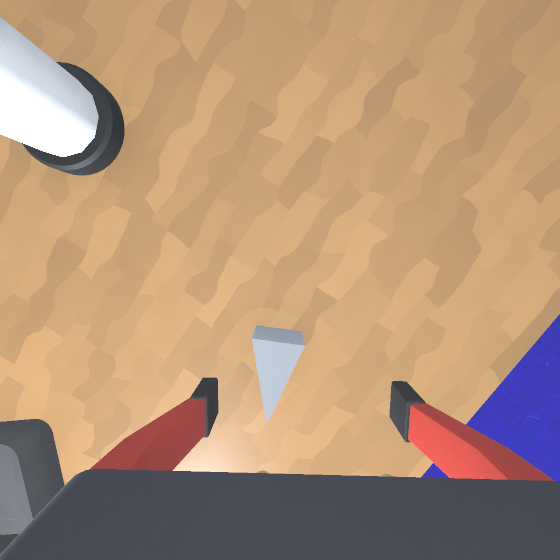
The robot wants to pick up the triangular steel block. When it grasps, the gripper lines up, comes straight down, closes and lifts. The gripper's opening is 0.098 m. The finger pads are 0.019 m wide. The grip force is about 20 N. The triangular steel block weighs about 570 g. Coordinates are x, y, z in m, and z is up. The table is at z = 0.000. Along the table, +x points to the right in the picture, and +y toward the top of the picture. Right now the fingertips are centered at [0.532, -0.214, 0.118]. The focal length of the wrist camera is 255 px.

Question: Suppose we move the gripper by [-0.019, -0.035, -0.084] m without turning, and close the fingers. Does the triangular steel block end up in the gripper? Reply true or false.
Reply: true
